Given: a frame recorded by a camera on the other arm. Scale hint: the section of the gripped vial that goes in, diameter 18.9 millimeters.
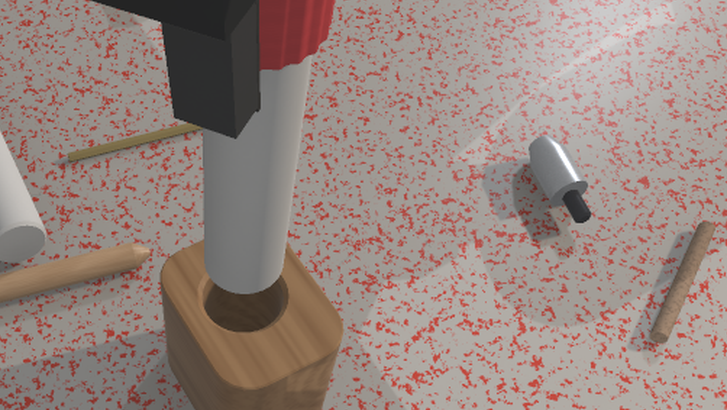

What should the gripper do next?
It's lined up and straight, so push it straight in.
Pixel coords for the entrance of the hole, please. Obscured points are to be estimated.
(242, 294)
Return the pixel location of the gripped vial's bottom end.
(243, 263)
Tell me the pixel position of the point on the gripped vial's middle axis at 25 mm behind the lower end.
(247, 194)
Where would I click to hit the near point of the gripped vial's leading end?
(241, 292)
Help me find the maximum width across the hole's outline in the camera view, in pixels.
82
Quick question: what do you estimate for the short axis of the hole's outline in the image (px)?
69
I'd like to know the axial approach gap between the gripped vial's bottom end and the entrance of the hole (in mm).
15
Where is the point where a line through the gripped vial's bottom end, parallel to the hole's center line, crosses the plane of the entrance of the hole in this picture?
(241, 297)
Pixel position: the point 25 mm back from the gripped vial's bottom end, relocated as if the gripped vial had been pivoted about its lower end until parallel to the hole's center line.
(247, 194)
